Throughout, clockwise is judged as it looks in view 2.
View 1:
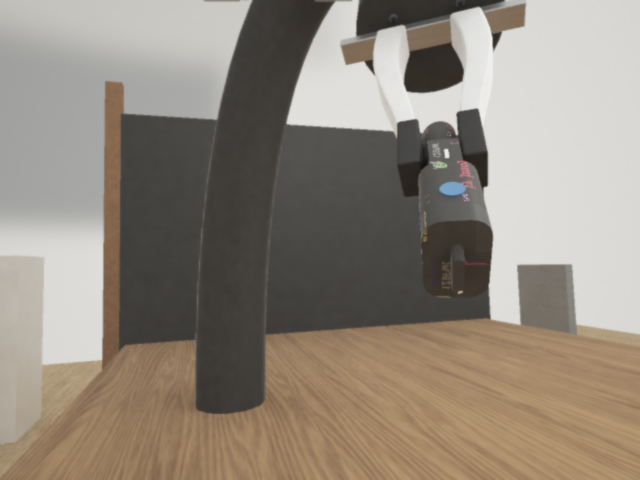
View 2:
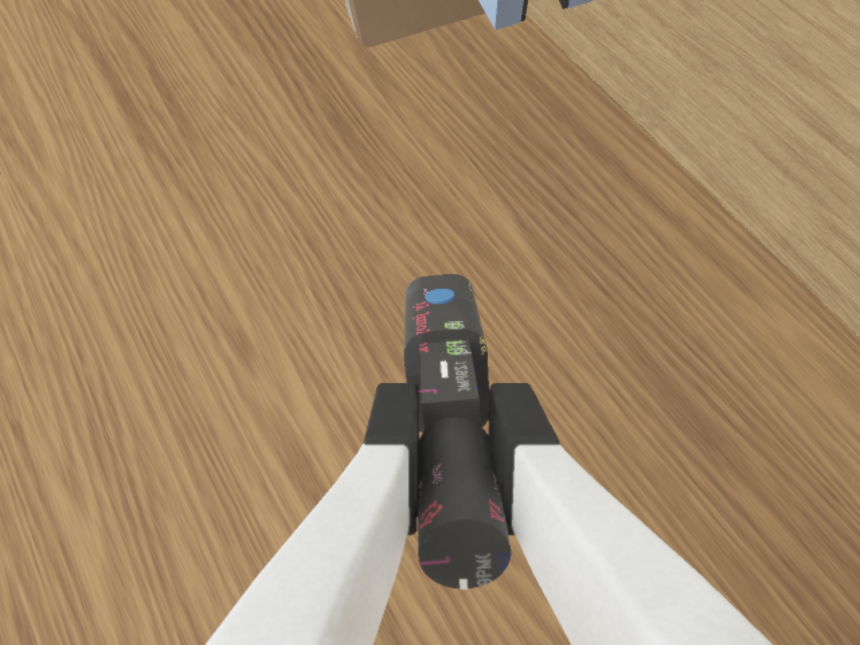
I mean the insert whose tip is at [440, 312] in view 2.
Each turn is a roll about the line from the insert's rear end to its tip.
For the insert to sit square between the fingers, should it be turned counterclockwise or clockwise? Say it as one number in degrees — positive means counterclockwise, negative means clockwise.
-5
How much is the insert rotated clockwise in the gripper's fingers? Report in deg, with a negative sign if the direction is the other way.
-5
